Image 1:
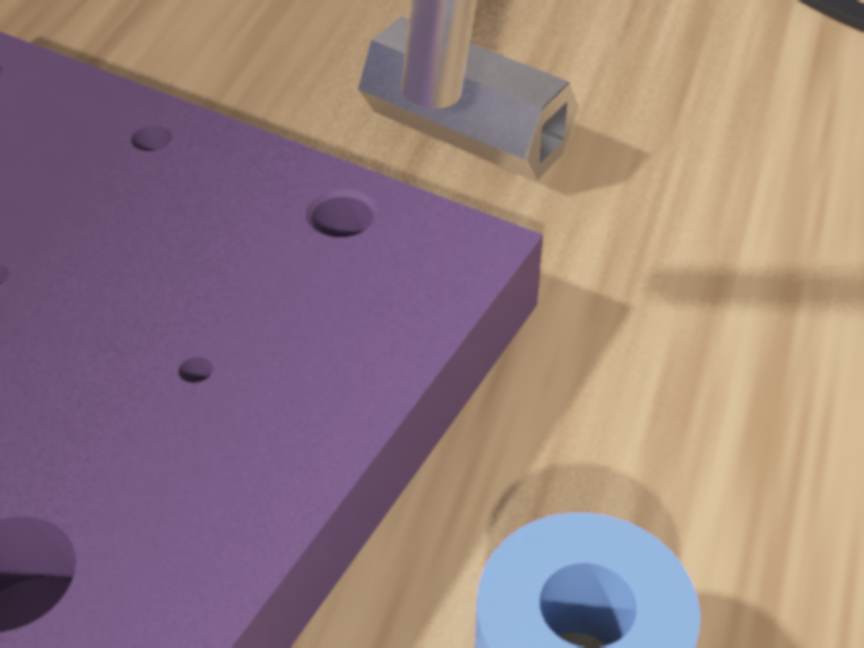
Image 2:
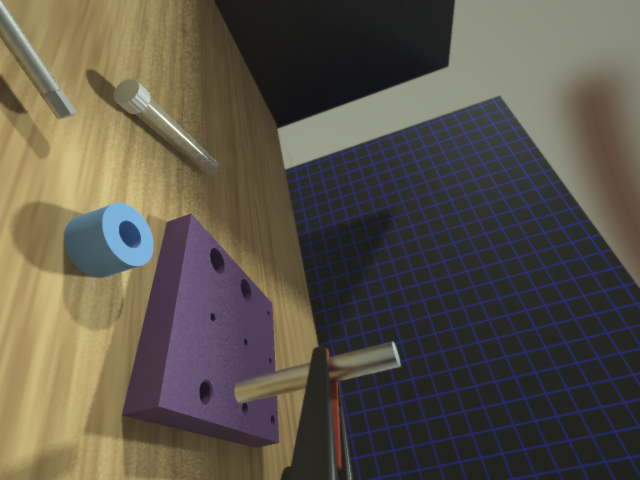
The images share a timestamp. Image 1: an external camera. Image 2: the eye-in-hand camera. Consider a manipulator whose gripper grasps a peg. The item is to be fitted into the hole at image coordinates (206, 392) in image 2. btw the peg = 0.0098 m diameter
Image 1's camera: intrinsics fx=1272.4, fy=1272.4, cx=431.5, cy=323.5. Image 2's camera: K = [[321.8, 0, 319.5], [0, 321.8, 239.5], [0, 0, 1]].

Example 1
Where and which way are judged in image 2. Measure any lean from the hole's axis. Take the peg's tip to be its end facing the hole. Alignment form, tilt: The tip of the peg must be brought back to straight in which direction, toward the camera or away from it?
The tip must be brought back 7° toward the camera.
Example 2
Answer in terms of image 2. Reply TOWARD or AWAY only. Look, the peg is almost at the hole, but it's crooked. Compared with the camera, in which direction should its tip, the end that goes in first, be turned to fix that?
TOWARD
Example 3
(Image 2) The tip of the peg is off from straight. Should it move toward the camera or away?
toward
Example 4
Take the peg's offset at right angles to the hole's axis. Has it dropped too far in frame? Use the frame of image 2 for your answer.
Yes
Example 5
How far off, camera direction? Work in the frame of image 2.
15.5 mm too close to the camera.
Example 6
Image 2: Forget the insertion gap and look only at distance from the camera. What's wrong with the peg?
Too close to the camera.
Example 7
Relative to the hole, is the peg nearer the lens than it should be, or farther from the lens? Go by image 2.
Nearer
